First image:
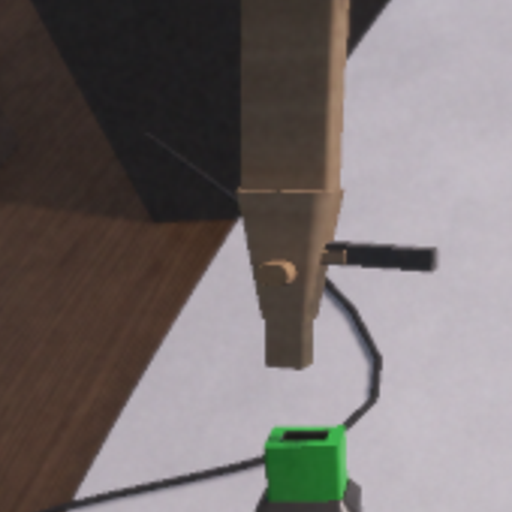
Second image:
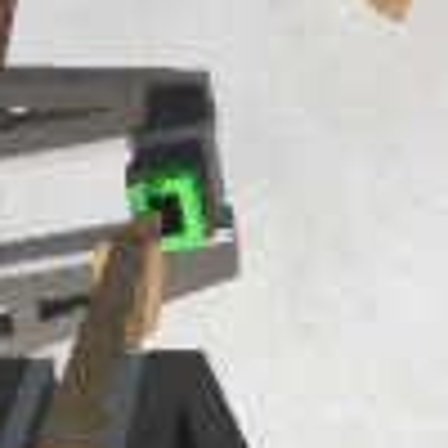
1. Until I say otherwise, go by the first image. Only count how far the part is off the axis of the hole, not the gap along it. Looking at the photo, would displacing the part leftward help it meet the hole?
No

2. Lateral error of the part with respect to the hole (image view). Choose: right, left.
Left

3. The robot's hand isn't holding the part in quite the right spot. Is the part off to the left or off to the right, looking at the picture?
It's off to the left.

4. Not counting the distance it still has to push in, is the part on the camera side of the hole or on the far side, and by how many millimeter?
On the camera side, 1 mm.

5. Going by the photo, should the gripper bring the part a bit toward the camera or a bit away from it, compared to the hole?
A bit away from the camera, 1 mm.

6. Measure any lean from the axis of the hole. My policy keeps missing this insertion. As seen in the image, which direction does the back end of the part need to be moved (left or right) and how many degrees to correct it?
Left, 3 degrees

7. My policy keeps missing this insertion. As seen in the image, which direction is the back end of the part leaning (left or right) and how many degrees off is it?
Right, 3 degrees
